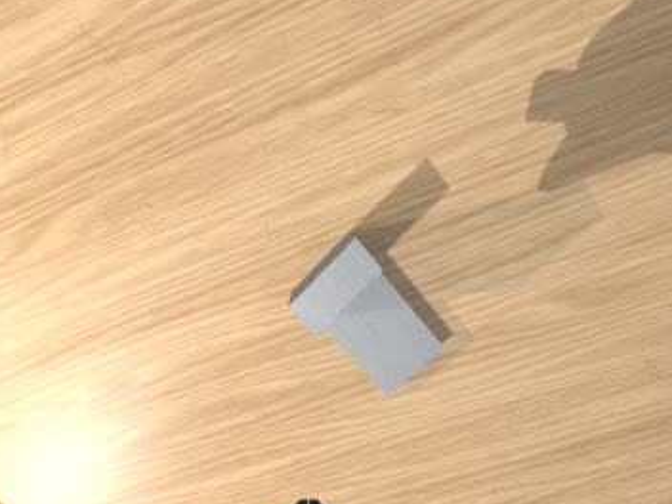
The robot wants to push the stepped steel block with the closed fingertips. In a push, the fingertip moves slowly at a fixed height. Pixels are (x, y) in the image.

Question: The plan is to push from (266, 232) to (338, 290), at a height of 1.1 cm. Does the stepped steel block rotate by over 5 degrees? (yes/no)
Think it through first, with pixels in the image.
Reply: In the image, it goes mostly right.
The center of mass is at (352, 303).
The push's line passes through the center of mass.
Pushing right, through the center of mass, slides it with almost no turn.
Answer: no
